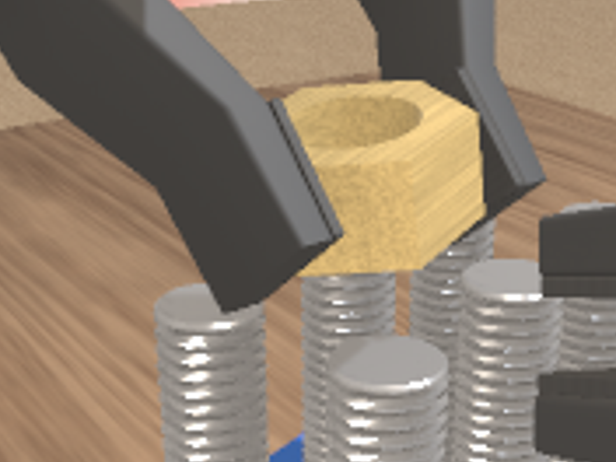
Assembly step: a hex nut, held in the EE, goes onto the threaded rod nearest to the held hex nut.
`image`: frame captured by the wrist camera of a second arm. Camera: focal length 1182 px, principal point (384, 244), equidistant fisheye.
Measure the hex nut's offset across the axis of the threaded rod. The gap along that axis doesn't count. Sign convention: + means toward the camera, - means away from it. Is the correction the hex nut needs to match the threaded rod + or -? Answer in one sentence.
The correction is +.

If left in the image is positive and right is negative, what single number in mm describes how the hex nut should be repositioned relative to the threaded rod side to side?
-4.0 mm

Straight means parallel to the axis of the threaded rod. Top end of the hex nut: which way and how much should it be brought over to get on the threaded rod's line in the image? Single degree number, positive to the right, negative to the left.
7°

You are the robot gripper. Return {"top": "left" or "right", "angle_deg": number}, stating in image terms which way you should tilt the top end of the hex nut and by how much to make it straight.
{"top": "right", "angle_deg": 7}

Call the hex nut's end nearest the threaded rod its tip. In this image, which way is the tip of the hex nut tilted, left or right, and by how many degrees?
Right, 7 degrees

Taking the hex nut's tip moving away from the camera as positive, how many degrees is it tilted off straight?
7°

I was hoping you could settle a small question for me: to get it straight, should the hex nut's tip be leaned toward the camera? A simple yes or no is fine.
Yes
